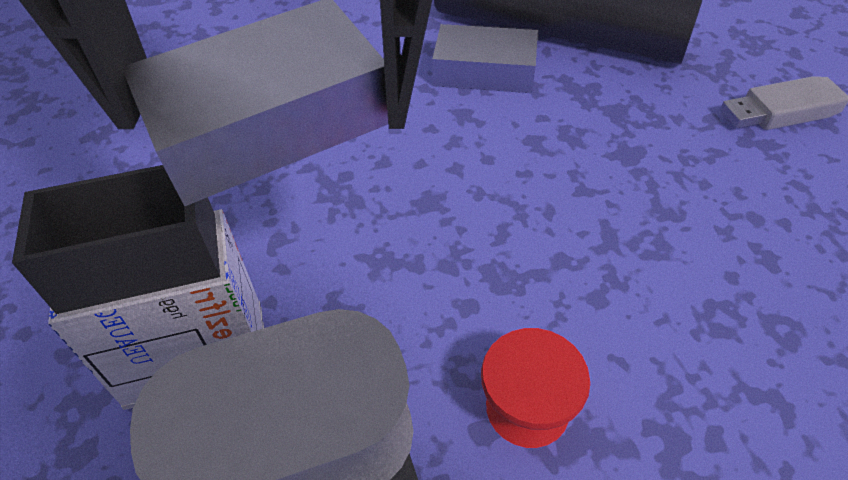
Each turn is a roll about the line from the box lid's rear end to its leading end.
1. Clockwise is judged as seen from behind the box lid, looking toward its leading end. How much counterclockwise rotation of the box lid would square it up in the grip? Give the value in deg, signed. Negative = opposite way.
-29
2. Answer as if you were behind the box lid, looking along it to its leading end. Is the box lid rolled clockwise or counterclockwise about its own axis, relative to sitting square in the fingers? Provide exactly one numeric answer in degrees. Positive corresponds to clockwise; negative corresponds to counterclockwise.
-29
